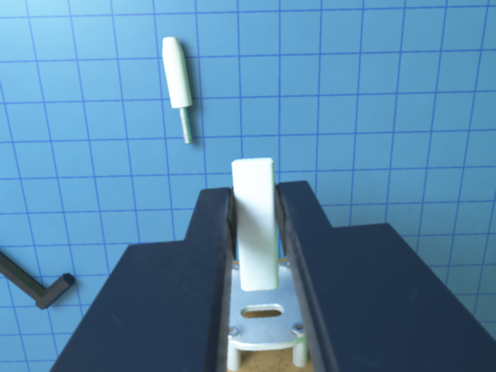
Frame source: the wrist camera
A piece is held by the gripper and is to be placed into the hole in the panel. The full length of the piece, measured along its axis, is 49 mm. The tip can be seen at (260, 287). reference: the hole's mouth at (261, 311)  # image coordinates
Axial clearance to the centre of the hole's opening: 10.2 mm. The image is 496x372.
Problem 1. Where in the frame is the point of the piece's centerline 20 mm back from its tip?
(257, 238)

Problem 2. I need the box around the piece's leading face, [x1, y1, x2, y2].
[243, 284, 277, 291]

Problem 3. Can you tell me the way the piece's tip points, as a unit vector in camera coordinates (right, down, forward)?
[0.06, 0.95, 0.30]

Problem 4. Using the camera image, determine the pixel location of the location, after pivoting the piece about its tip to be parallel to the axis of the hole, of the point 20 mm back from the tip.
(257, 238)

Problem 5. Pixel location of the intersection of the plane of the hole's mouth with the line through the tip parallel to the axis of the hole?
(261, 311)

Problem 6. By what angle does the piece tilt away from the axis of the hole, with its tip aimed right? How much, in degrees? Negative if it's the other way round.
0

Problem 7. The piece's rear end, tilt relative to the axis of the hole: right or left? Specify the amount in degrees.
0°

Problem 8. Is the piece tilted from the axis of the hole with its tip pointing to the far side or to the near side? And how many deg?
0°

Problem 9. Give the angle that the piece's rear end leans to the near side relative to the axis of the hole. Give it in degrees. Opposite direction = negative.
0

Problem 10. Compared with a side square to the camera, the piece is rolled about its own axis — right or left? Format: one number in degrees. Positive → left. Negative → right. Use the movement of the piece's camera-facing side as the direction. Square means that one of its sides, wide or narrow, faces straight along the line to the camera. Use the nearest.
-1

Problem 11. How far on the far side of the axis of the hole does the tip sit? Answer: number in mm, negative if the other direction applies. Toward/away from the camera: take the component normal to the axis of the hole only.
0.0
